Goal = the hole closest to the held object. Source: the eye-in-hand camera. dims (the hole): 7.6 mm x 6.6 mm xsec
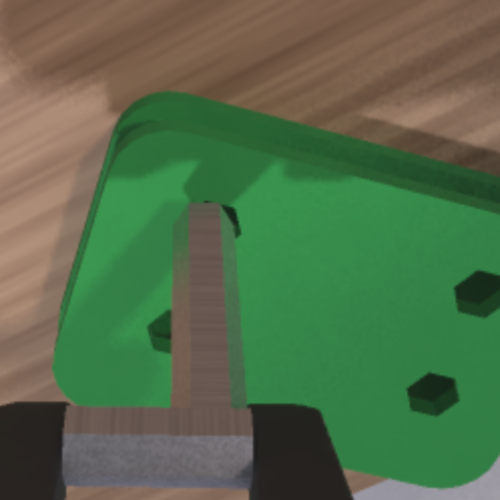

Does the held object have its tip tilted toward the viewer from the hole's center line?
Yes
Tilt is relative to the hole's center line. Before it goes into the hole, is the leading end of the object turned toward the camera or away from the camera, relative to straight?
toward
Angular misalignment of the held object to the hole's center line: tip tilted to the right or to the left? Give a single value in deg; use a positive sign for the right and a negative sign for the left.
1
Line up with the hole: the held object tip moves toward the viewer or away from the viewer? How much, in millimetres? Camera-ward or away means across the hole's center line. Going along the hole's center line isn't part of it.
Away, 4 mm
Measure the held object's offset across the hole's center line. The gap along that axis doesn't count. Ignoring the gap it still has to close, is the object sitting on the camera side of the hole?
Yes
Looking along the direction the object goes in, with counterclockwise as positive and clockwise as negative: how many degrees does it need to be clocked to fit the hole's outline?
-15°
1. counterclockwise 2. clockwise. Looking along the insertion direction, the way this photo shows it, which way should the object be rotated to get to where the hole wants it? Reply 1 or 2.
2
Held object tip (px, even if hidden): (203,223)
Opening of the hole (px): (212,226)
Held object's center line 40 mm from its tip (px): (211,472)
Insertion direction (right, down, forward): [-0.01, -0.44, 0.90]
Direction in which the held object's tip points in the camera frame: [0.00, -0.48, 0.88]
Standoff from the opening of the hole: 6 mm
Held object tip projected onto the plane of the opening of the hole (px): (201,199)
